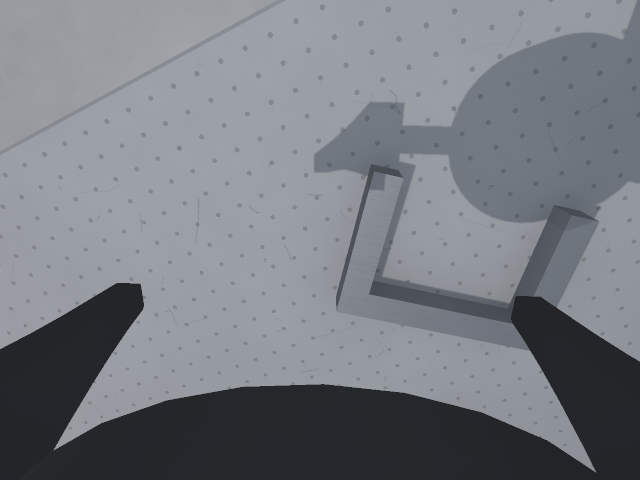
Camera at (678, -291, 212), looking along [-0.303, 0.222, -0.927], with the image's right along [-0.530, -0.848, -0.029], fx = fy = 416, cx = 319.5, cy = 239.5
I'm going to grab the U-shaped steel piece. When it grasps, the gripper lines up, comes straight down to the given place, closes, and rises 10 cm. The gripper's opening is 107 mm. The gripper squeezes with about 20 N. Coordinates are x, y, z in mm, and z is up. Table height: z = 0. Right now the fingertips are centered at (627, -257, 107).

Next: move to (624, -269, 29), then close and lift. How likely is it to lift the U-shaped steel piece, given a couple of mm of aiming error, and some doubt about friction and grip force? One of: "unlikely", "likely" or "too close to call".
unlikely
